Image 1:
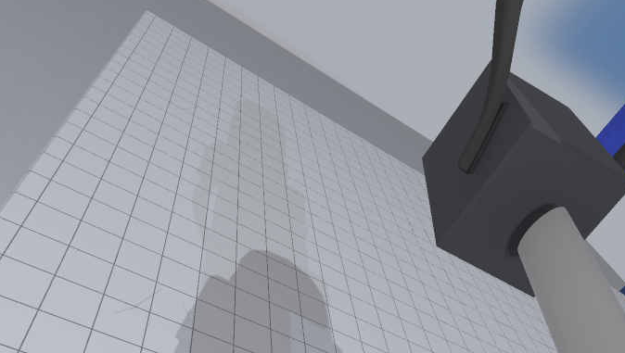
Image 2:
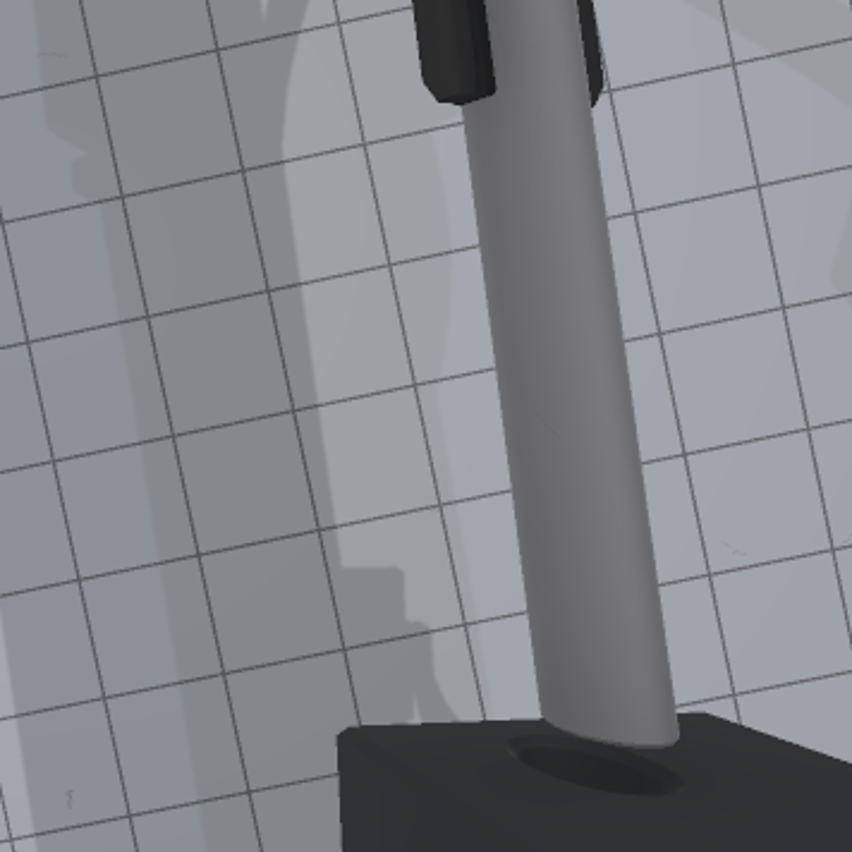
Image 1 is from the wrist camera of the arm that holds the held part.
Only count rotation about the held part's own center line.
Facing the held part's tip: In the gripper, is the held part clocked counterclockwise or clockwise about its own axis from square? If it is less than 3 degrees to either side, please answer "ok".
counterclockwise
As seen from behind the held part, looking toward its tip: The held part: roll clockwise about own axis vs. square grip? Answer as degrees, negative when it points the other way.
31
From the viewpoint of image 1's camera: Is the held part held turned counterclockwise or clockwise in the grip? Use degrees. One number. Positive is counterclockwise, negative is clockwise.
-31
